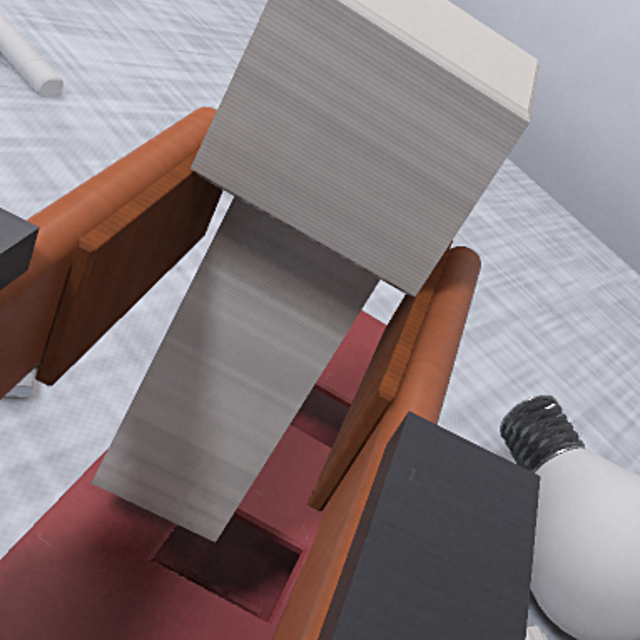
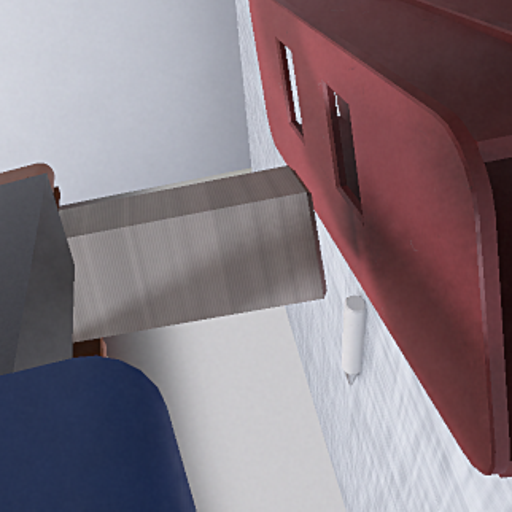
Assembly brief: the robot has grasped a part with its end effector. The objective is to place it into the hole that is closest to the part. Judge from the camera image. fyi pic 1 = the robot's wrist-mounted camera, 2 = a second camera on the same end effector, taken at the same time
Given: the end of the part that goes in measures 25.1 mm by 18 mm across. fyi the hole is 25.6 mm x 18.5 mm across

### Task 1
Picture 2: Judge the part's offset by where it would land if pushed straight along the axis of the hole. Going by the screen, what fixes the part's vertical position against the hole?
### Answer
Bring it higher

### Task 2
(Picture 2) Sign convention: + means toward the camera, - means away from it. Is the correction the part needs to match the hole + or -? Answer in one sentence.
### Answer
The correction is +.
